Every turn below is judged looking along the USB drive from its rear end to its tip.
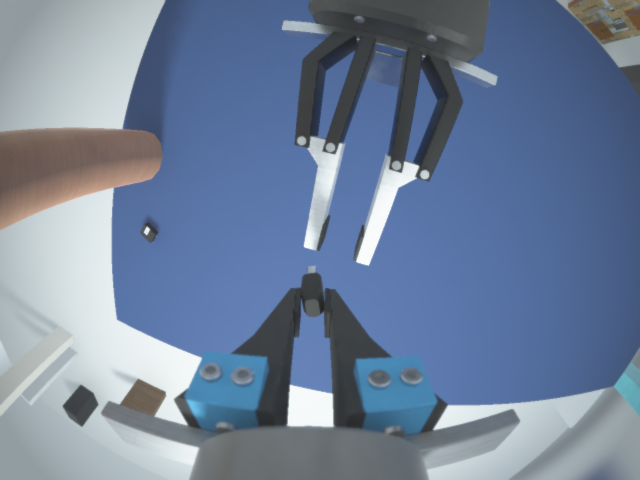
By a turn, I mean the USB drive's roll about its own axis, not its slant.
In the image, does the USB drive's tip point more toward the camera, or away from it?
Away
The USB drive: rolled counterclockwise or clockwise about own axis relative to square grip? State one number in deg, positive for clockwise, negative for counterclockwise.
-9
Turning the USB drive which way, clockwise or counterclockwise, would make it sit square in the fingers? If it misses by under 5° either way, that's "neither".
Clockwise
